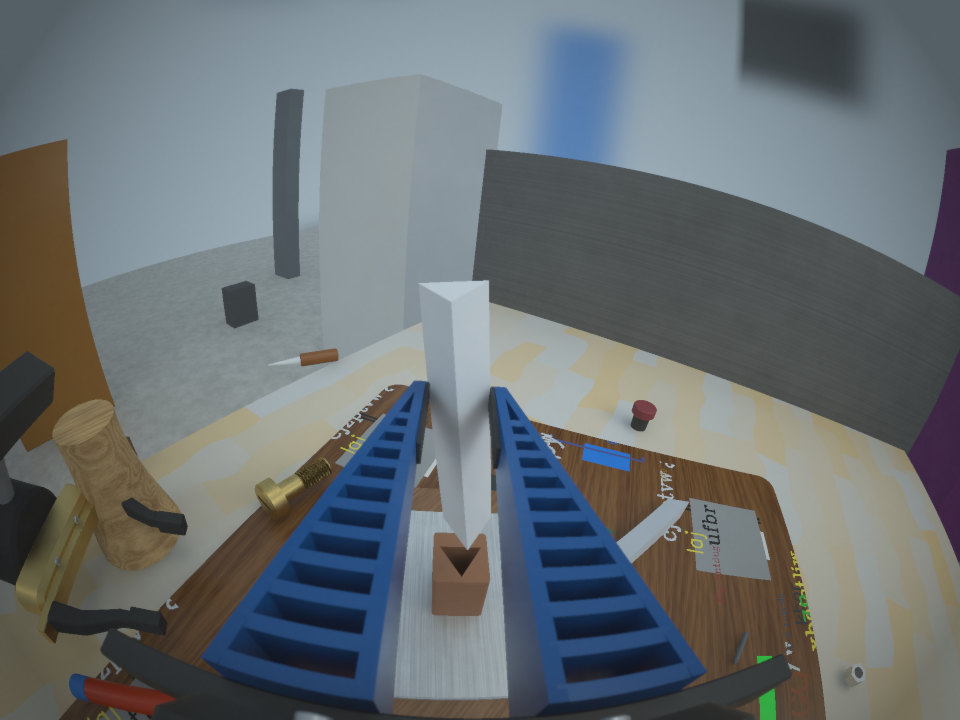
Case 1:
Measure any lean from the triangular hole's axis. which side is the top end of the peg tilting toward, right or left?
left
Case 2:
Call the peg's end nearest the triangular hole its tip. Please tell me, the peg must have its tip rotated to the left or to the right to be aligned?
To the left.
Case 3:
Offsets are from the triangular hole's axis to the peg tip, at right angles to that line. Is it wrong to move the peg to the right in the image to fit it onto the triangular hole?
Yes
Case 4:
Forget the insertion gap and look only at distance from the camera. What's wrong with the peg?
Too close to the camera.
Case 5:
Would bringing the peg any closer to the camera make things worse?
Yes
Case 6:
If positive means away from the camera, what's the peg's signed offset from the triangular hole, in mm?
-7.7 mm
